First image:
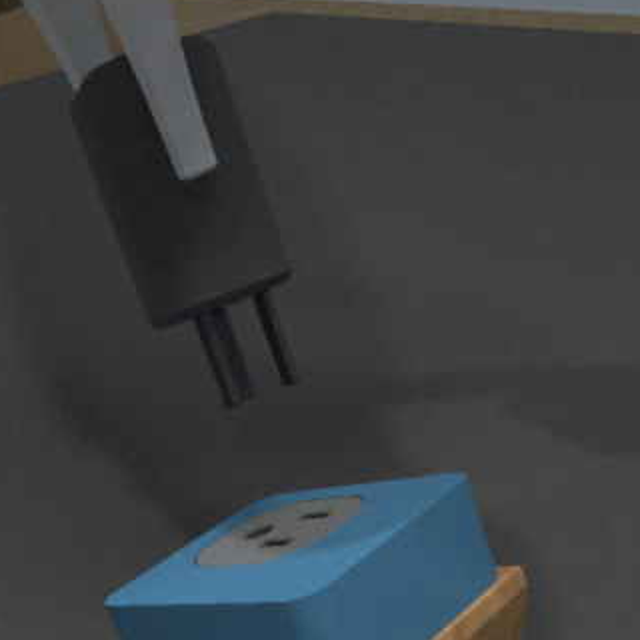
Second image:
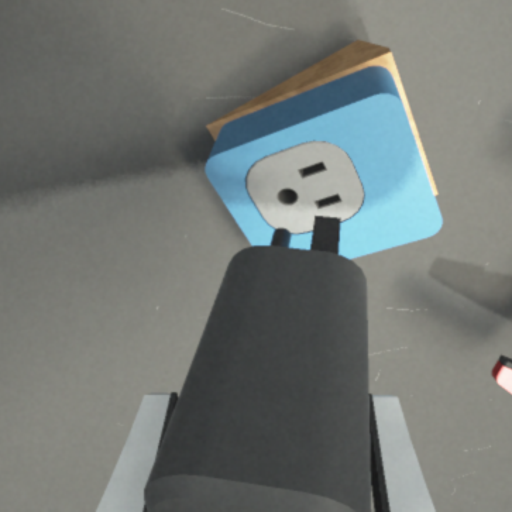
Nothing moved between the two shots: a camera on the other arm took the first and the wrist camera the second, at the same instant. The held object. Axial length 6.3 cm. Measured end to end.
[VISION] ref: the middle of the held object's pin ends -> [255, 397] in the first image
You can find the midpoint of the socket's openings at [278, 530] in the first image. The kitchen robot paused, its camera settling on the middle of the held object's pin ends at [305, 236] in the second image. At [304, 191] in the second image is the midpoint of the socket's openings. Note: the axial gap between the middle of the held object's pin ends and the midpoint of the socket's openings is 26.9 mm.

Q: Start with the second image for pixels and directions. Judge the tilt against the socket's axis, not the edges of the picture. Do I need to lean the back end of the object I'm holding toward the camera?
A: No.
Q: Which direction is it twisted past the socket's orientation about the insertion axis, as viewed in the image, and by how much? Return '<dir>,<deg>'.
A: clockwise,26
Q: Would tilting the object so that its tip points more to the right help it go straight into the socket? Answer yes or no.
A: no
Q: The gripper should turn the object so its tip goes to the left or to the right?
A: So the tip goes to the left.
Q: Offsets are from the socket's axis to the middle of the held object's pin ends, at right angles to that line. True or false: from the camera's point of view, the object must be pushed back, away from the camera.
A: True
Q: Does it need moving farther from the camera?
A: Yes.
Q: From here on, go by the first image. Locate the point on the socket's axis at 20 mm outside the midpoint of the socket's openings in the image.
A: [243, 440]
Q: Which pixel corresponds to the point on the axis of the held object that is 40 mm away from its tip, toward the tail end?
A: [182, 195]
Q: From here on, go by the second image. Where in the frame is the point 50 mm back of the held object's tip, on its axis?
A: [271, 442]
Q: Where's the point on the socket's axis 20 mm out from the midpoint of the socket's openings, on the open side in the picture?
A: [302, 234]
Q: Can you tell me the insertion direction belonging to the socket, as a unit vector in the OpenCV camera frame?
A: [0.05, -0.55, 0.83]
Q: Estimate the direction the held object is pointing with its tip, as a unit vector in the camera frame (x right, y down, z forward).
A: [0.12, -0.51, 0.85]
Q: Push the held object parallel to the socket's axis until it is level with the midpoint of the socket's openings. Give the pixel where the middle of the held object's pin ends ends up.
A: [308, 176]
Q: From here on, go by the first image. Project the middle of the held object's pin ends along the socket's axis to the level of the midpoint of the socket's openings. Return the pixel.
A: [302, 520]
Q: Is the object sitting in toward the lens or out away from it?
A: out
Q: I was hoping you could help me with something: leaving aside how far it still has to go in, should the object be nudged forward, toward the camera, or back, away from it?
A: forward
